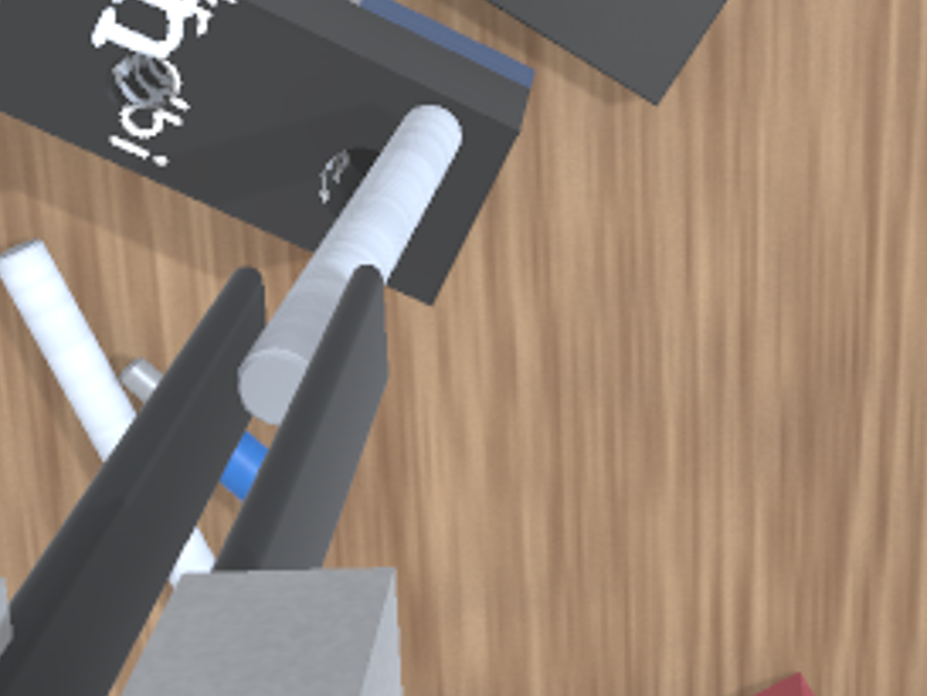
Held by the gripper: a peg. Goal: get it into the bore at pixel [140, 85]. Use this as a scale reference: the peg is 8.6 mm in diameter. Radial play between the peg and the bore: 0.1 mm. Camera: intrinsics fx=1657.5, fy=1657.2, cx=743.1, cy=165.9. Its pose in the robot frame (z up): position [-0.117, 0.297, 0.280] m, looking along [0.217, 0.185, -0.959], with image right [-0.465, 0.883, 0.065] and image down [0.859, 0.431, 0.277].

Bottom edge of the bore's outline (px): [144, 114]
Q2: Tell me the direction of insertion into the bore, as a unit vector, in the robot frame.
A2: [0.00, 0.00, -1.00]
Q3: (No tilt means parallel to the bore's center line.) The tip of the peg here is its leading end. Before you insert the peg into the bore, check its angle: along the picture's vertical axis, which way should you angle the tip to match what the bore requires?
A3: Down
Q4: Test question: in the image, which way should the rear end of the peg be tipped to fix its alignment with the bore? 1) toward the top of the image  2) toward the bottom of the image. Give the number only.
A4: 1
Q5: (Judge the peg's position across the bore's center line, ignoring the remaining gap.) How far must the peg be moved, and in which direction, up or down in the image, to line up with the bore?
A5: 5 mm up
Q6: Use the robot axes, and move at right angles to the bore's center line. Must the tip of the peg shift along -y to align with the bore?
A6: Yes
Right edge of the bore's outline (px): [172, 84]
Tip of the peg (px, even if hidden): [431, 132]
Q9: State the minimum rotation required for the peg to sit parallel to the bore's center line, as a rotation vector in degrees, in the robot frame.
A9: [-2, -6, 0]
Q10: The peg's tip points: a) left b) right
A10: b
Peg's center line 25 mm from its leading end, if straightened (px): [409, 183]
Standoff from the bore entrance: 9 mm
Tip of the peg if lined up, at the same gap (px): [123, 99]
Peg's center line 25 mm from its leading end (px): [392, 197]
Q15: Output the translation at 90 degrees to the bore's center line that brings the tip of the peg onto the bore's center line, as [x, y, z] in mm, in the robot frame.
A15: [14.8, -39.9, 0.0]
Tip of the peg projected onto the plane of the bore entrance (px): [438, 117]
